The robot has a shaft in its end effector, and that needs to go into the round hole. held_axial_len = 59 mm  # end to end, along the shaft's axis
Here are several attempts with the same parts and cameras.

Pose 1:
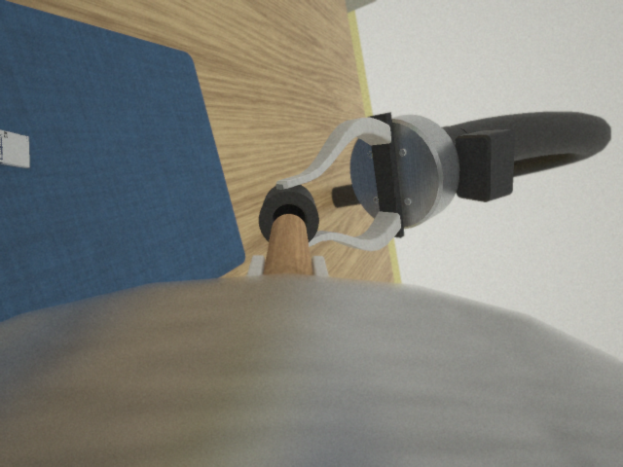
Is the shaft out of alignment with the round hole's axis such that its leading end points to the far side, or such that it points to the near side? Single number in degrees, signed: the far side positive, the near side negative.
0
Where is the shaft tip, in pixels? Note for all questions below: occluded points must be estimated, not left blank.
[288, 229]
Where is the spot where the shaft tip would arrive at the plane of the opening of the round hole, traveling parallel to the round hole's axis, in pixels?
[289, 221]

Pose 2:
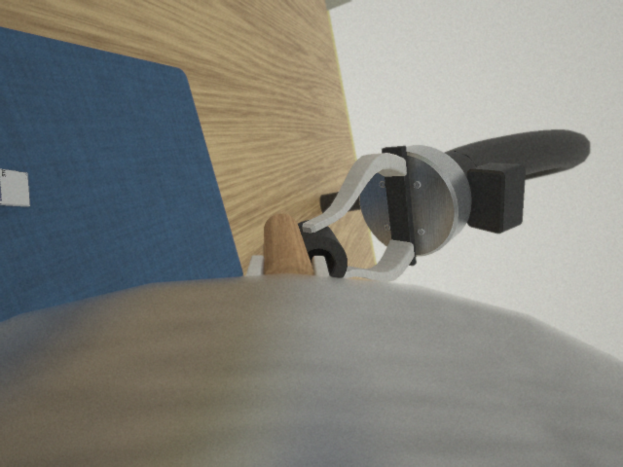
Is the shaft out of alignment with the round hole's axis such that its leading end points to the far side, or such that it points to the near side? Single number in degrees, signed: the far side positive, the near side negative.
0
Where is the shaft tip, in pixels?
[281, 229]
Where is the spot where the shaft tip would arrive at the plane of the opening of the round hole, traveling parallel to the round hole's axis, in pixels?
[280, 226]

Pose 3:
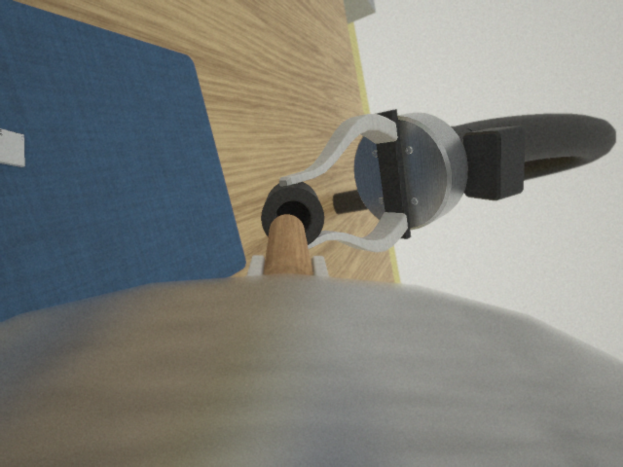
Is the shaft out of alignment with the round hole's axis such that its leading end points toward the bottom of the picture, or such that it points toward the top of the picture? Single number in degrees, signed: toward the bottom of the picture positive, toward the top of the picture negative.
-1
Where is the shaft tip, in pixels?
[286, 230]
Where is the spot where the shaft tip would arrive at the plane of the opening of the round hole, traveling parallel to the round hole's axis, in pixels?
[287, 225]

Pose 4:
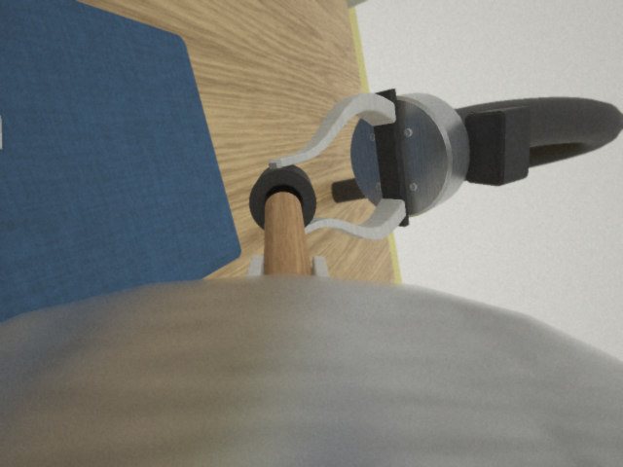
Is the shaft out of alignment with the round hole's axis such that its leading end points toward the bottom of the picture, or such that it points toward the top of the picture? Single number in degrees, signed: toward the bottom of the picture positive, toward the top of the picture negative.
-16
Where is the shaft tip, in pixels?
[282, 206]
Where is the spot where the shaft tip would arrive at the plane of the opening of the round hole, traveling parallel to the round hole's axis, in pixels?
[282, 204]

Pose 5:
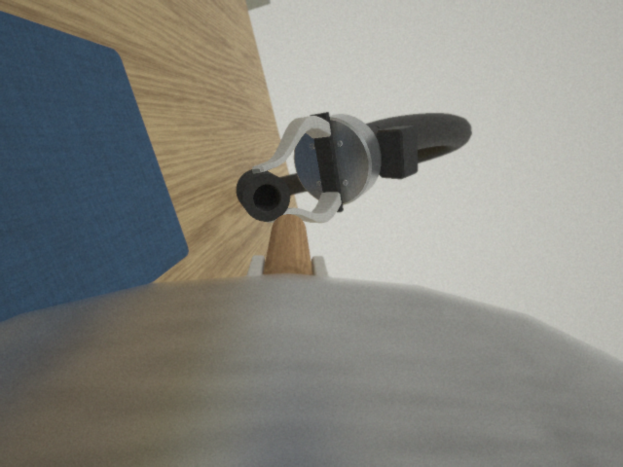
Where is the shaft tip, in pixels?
[288, 229]
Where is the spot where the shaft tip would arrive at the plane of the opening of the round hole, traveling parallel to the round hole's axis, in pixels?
[261, 202]

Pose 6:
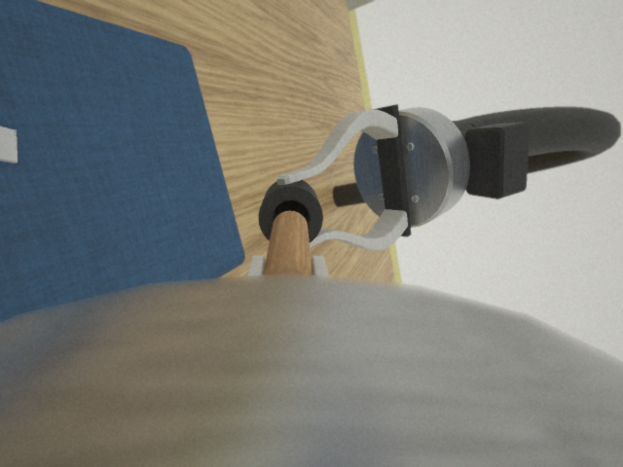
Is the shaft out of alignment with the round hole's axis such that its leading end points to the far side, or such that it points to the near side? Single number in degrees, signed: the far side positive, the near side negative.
-2
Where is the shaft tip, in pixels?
[290, 226]
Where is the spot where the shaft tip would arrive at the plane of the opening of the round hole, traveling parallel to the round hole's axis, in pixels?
[290, 223]

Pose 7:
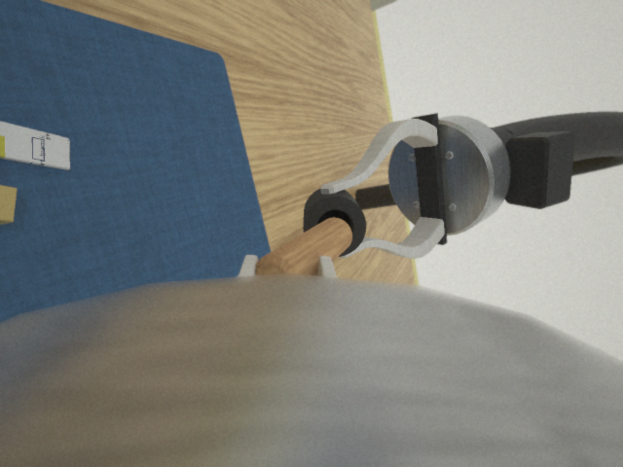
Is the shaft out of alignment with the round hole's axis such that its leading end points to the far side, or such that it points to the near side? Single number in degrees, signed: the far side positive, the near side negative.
8
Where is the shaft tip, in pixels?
[336, 233]
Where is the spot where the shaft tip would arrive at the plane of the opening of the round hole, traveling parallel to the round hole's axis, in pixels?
[334, 227]

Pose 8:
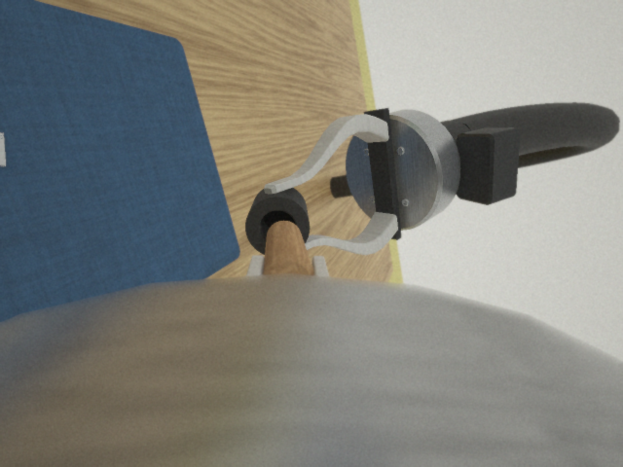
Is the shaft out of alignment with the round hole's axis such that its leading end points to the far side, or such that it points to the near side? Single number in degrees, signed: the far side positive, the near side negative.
7
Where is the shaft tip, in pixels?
[283, 236]
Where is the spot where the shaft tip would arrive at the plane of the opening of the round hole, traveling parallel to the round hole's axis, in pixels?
[284, 233]
